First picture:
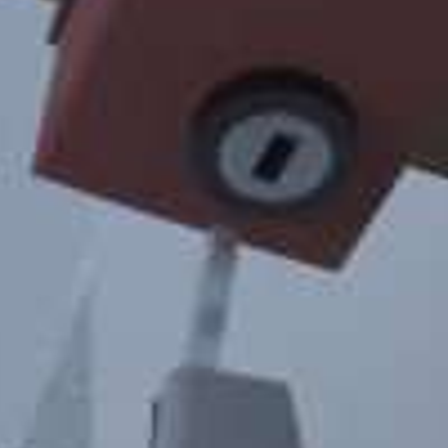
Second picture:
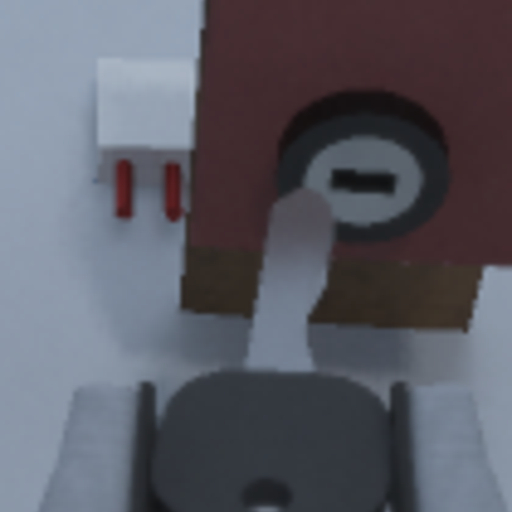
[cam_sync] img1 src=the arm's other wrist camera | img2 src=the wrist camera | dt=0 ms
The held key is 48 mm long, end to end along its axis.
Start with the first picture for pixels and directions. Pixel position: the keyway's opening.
(274,158)

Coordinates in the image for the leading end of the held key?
(222,233)

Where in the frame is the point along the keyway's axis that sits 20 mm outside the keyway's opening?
(277,280)

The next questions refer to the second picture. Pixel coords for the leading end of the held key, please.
(307,199)

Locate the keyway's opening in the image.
(363,181)

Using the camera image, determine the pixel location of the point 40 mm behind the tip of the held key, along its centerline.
(271,476)

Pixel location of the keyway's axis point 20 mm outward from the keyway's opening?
(367,307)

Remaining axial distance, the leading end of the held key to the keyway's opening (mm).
7.9 mm

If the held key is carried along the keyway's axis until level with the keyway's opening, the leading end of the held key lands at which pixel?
(308,152)

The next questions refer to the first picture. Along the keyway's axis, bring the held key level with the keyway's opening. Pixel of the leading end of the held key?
(224,188)

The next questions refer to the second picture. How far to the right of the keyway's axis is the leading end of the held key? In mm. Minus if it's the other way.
-5.9

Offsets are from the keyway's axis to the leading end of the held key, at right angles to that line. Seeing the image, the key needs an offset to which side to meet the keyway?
The right

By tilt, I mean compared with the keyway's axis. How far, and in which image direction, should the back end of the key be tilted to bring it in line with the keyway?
3° to the right

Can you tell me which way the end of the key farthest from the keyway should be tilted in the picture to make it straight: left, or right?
Right

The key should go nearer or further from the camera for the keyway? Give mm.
Further, 4.3 mm.

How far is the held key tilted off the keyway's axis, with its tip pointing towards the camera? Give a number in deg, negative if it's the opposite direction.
-4

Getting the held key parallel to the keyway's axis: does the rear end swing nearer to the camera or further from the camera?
further
